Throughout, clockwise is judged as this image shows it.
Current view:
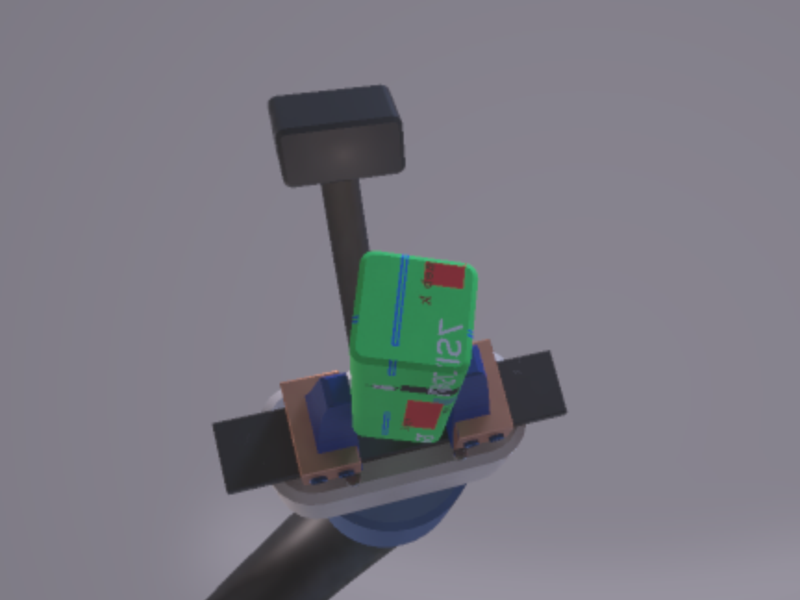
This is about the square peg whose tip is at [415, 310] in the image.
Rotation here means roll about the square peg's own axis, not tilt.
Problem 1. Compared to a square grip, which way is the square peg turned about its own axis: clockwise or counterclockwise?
clockwise
